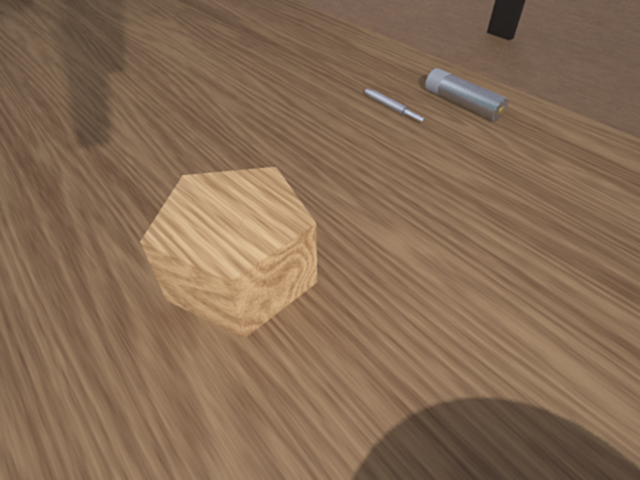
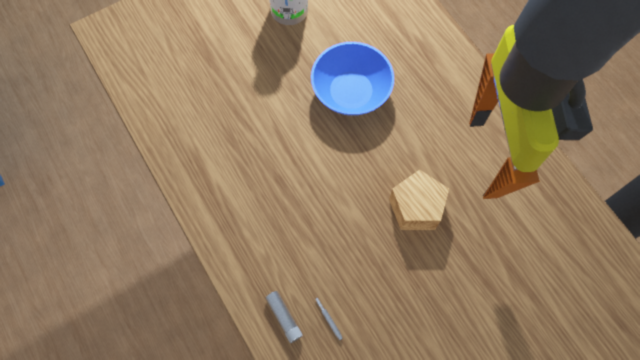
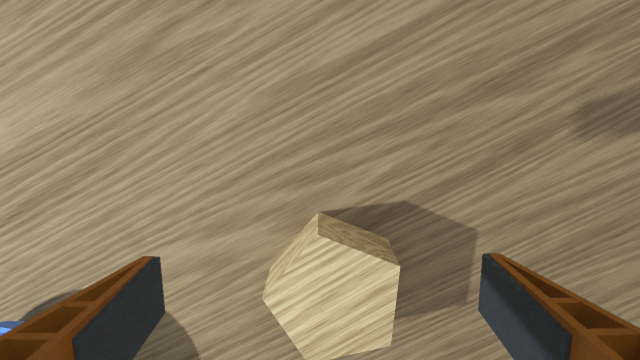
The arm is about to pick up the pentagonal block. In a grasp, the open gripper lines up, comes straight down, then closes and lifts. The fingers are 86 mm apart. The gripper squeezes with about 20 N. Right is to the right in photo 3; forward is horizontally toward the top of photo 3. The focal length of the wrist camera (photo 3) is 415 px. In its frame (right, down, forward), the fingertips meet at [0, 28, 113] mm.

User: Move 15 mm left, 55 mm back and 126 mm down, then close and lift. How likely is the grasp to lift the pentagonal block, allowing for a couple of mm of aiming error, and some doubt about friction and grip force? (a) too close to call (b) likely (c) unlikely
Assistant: c

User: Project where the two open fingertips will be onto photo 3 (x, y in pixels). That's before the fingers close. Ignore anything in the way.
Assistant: [223, 274] and [367, 273]

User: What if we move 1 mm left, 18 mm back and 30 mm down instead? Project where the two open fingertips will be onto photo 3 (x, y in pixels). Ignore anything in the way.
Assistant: [195, 293] and [440, 291]

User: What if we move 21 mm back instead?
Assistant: [169, 352] and [473, 350]

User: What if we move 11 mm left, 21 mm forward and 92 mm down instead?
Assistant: [207, 156] and [387, 154]

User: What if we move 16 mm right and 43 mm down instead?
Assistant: [249, 231] and [479, 230]

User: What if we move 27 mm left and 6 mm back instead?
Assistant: [67, 303] and [380, 300]

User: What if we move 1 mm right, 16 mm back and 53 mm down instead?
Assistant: [215, 262] and [428, 260]
